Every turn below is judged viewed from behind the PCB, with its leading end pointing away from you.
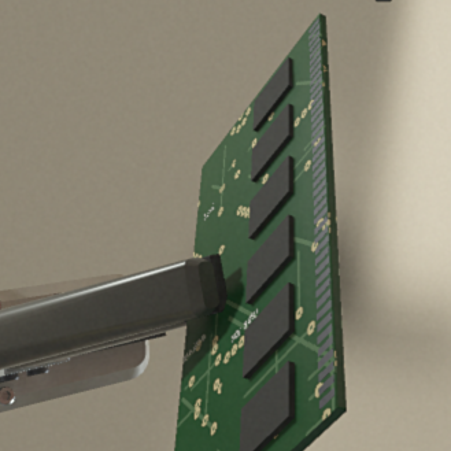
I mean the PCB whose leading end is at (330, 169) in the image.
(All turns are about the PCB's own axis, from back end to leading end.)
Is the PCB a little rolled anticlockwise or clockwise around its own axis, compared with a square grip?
anticlockwise
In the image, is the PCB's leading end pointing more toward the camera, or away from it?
toward
